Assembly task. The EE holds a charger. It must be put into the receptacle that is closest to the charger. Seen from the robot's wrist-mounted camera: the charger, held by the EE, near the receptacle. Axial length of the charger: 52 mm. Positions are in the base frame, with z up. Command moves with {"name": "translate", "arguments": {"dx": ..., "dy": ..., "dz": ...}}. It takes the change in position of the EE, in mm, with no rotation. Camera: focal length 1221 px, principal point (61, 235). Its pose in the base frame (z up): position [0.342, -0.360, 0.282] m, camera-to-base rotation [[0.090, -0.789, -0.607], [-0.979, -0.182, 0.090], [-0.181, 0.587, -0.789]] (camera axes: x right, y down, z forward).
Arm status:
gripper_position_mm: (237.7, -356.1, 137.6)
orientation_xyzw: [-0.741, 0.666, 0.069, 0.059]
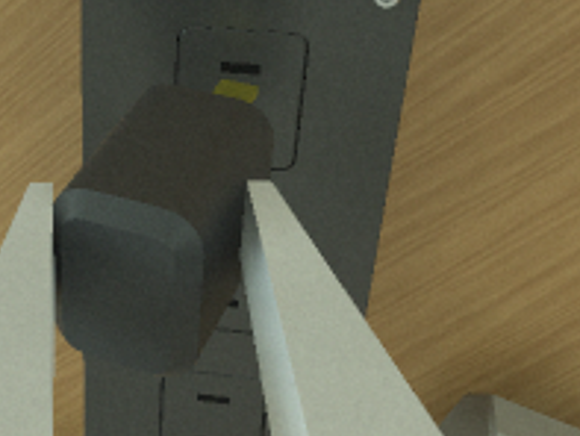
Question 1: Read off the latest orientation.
[-0.741, 0.666, 0.069, 0.059]
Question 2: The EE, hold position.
{"name": "translate", "arguments": {"dx": 0.0, "dy": 0.0, "dz": 0.0}}
